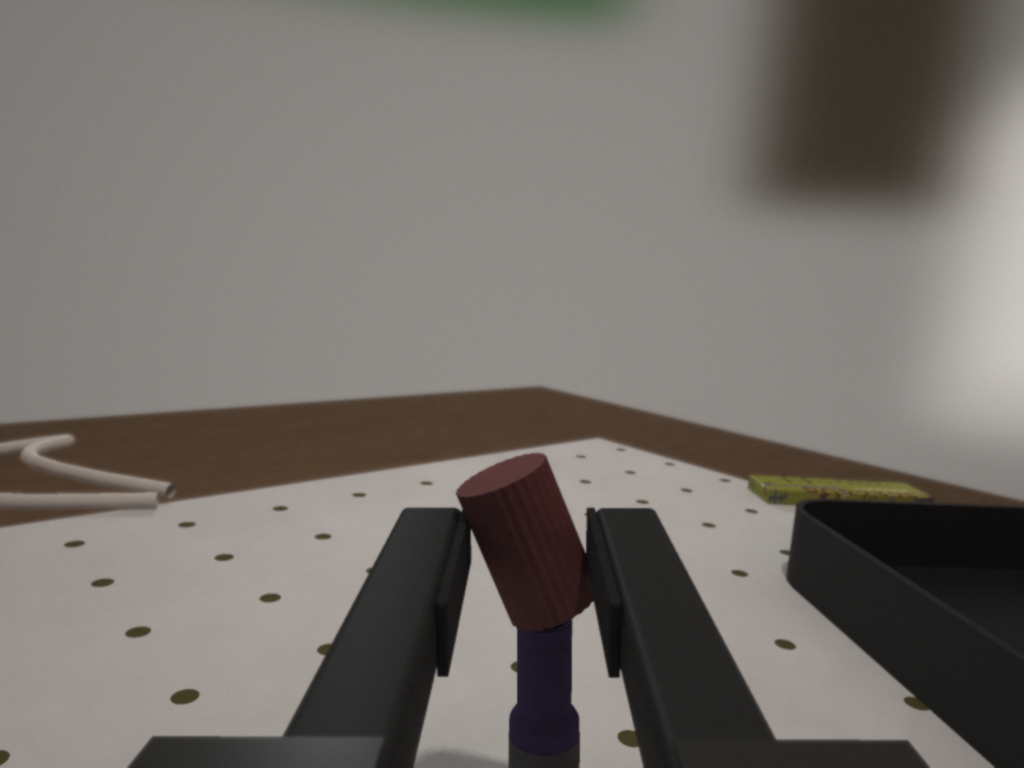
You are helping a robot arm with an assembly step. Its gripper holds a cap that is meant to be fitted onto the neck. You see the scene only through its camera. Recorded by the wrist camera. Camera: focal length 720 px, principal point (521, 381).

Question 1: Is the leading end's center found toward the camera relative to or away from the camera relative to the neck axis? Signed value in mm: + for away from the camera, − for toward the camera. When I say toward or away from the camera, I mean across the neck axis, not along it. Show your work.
Leading end at (554, 602), neck at (544, 619)
Gap along the axis ≈ 5.5 mm
Pushed straight on, it lands at (554, 630)
Its miss has a component of 11.3 px toward the camera
Scale that way ≈ 2.38 px/mm
Offset = 11.3 / 2.38 = 4.7 mm
Answer: -4.7

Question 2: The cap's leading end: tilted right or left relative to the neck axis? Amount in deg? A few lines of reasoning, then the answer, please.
Leading end at (554, 602)
20 mm back along its center line: (515, 508)
If it were straight, that would be at (555, 499)
The difference has a component of 40.0 px left
At about 5.41 px/mm, that's 40.0 / 5.41 = 7.4 mm
Its tail end leans asin(7.4 / 20) = 22° that way, so its leading end points right
Answer: Right, 22 degrees

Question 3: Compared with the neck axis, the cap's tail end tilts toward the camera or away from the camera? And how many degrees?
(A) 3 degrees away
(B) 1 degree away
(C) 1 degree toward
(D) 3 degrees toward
D

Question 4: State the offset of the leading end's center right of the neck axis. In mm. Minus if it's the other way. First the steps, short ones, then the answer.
Leading end at (554, 602), neck at (544, 619)
Gap along the axis ≈ 5.5 mm
Pushed straight on, it lands at (554, 630)
Its miss has a component of 10.0 px right
Scale that way ≈ 5.19 px/mm
Offset = 10.0 / 5.19 = 1.9 mm
Answer: 1.9

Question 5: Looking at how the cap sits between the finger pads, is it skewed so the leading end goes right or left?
Right

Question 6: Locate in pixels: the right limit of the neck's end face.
(572, 619)

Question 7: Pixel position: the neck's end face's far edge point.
(544, 607)

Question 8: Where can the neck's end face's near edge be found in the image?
(544, 632)

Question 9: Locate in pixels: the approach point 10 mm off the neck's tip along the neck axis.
(544, 570)

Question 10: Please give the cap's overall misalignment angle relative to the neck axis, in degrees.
22 degrees
